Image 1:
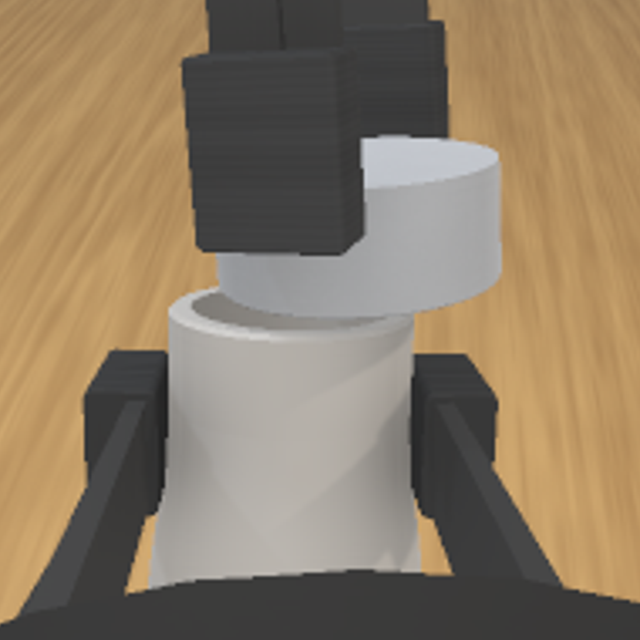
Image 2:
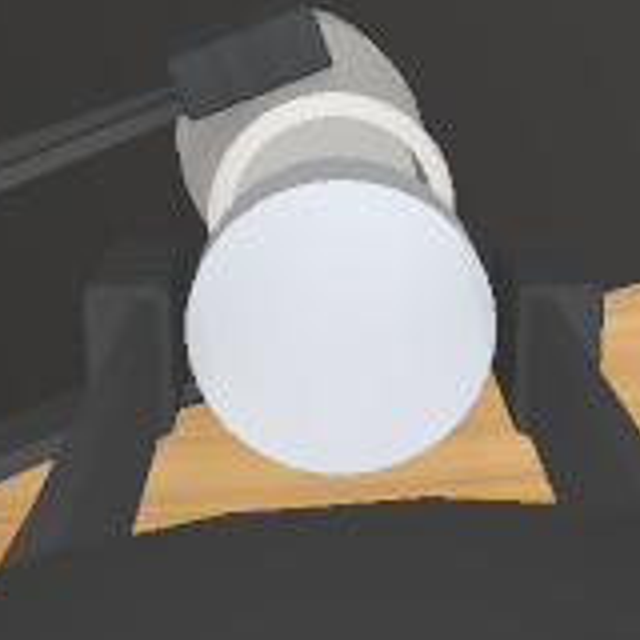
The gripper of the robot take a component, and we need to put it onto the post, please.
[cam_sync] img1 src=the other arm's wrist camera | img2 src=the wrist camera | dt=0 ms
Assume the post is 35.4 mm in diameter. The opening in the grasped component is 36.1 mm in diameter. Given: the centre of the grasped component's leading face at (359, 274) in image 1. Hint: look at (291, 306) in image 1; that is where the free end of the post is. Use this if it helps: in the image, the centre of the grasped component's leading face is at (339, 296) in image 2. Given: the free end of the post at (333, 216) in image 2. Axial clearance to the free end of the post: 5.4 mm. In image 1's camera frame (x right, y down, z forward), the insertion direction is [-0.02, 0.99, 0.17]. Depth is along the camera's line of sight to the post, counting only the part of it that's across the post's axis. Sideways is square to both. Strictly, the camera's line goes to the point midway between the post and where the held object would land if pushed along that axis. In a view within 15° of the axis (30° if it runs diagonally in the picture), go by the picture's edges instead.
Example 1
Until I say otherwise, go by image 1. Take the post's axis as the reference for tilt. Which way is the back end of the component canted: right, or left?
It's canted left.

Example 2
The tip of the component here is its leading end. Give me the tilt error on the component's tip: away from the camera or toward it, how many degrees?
Away from the camera, 5°

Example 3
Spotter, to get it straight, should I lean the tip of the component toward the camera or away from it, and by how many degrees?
Toward the camera, 5°

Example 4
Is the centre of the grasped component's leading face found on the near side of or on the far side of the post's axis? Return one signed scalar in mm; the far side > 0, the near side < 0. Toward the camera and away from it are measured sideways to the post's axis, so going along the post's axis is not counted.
-2.9
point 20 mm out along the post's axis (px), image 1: (294, 167)
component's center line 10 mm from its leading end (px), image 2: (340, 317)
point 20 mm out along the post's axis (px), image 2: (352, 259)
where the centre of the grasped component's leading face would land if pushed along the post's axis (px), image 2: (334, 283)
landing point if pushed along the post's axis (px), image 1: (358, 312)

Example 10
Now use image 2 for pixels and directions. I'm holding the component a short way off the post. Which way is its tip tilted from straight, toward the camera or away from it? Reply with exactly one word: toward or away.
away

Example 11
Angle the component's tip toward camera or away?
toward
